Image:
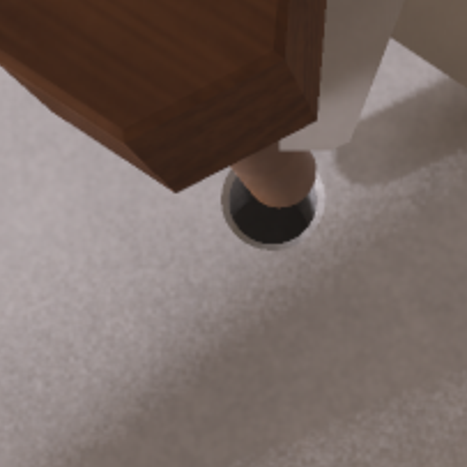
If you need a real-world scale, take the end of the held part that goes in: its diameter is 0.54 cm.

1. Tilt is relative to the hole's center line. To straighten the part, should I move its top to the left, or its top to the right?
Top to the right
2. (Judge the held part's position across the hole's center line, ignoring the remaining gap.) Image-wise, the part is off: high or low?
High
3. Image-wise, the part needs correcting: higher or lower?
Lower
